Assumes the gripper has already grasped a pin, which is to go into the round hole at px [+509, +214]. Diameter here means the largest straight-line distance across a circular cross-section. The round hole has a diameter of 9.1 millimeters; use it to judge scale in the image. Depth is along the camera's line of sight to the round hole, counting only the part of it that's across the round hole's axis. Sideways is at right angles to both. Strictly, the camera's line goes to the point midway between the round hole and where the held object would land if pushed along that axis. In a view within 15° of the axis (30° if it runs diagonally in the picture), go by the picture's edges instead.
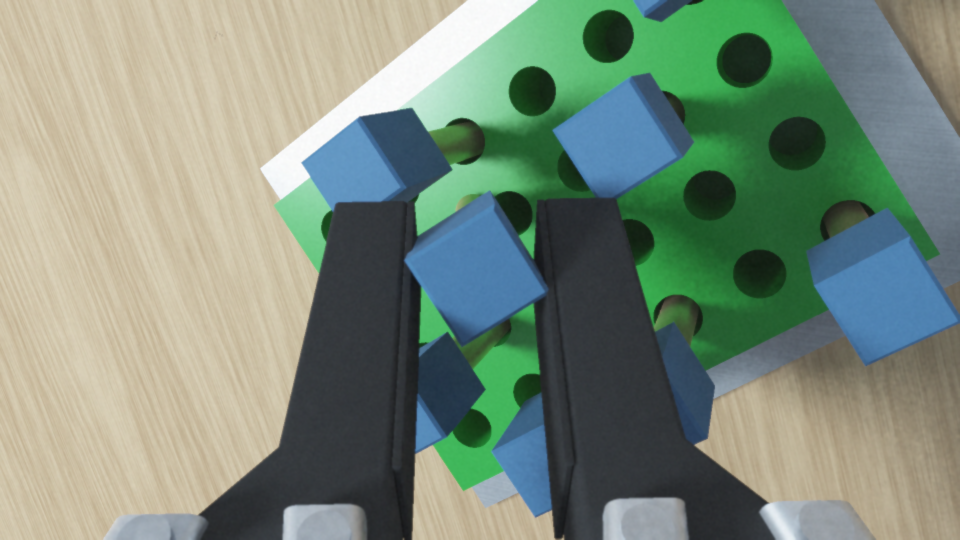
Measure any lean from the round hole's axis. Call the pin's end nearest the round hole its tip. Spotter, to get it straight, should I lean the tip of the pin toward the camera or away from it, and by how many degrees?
Toward the camera, 18.9°
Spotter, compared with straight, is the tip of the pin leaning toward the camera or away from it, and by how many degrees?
Away from the camera, 18.9°
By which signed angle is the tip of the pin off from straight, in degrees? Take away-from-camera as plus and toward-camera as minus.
+18.9°
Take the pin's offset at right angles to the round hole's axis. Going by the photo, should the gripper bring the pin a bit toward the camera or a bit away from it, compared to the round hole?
A bit toward the camera, 6 mm.
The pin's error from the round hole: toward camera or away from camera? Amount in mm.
Away from camera, 6 mm.
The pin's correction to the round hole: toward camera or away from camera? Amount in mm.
Toward camera, 6 mm.
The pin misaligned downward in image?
No
